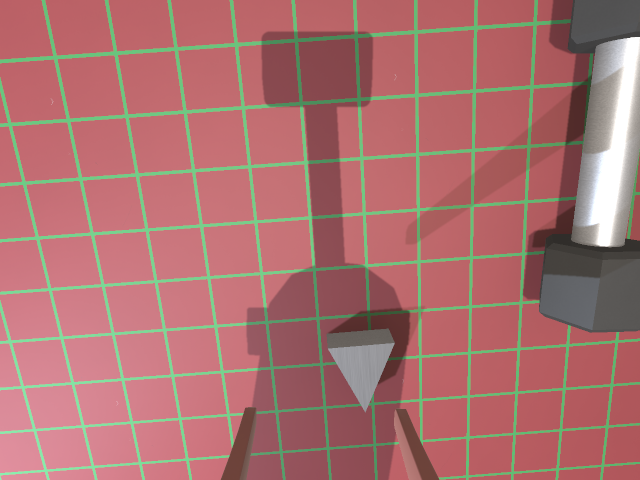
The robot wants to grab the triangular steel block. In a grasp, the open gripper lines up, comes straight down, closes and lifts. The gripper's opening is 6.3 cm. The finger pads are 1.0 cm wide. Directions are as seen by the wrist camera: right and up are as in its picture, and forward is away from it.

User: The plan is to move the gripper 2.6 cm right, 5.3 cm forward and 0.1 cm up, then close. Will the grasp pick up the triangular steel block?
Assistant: No

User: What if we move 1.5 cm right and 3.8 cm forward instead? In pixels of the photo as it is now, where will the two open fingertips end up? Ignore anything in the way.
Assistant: (294, 384) and (407, 385)

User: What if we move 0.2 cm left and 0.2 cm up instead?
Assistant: (253, 411) and (391, 412)
